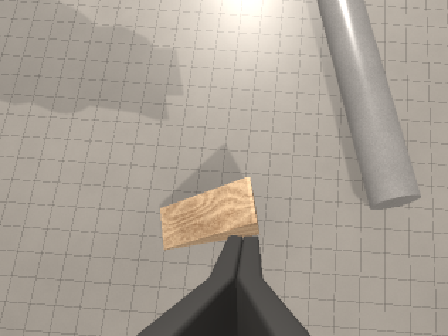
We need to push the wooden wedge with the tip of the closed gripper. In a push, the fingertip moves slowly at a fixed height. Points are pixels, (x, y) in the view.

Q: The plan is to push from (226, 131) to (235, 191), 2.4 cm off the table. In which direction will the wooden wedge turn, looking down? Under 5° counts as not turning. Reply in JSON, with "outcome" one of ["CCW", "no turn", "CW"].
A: {"outcome": "CW"}
